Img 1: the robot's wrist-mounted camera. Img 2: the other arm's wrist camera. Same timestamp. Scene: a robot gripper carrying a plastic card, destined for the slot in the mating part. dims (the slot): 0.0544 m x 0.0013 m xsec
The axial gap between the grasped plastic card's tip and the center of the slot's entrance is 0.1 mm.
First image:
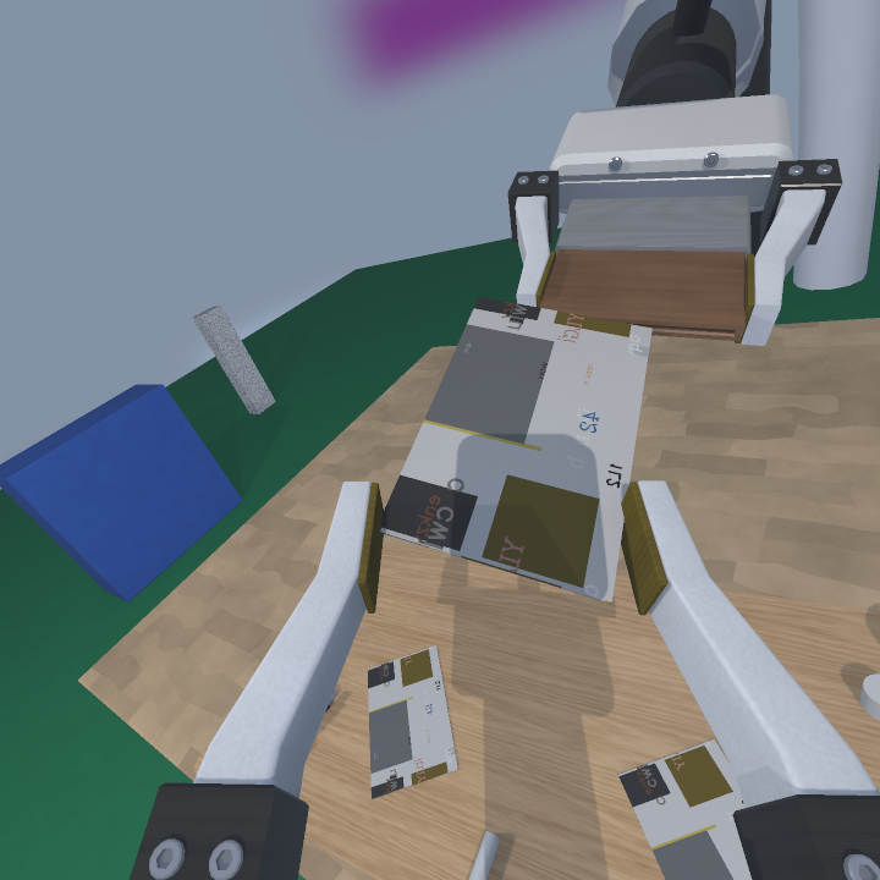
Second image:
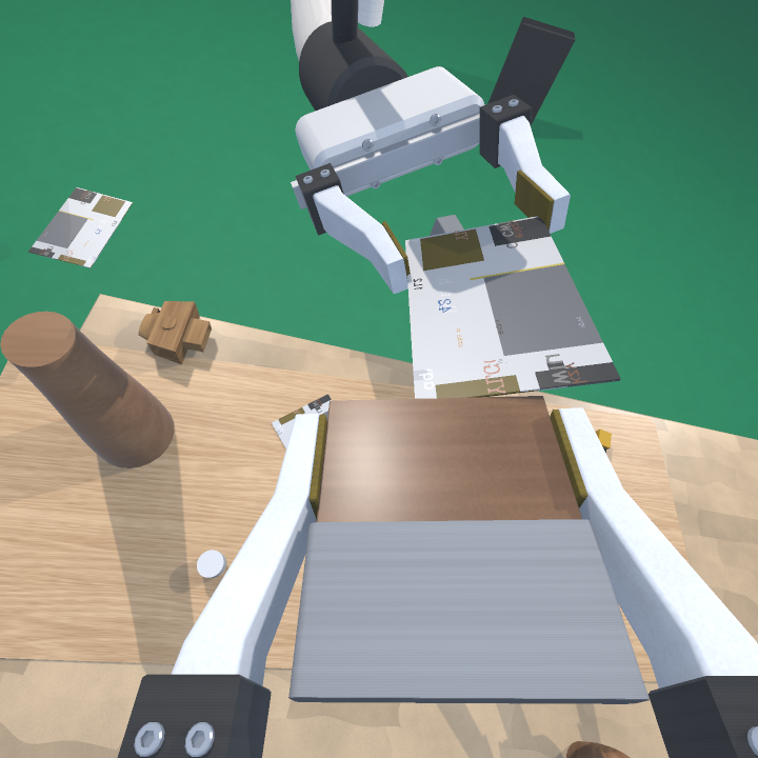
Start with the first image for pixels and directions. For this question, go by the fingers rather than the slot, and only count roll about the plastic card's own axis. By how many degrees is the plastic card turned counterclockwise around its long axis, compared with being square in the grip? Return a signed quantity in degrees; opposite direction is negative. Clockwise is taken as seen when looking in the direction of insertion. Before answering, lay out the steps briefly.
Across its tip, its midline runs from (483, 298) to (647, 328)
Square in the fingers, that would run from (483, 296) to (646, 329)
So it's rolled about 1° counterclockwise
=> 1
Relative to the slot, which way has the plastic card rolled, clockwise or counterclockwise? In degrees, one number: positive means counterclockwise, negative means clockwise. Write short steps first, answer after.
Across its tip, its midline runs from (483, 298) to (647, 328)
Matched to the slot, that would run from (484, 308) to (650, 317)
So it's rolled about 9° clockwise
=> -9
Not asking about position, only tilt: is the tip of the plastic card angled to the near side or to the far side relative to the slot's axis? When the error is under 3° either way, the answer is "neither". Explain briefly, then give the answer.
If it were straight, the plastic card would be seen about 40° from end-on
It's seen about 40° from end-on
Its tail end leans 40 - 40 = 0°
=> neither
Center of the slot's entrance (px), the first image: (633, 326)
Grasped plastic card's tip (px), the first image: (562, 312)
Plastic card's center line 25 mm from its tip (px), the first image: (545, 369)
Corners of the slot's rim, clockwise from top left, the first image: (546, 319), (730, 331), (729, 334), (547, 322)
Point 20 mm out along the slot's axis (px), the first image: (624, 373)
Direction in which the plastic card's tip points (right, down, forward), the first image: [0.32, -0.79, 0.53]
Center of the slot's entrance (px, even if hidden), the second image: (434, 404)
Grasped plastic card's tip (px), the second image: (514, 393)
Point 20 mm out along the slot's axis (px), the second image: (429, 353)
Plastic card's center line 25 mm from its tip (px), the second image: (498, 330)
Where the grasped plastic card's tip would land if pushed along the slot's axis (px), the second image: (514, 393)
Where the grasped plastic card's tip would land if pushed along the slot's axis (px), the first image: (562, 312)
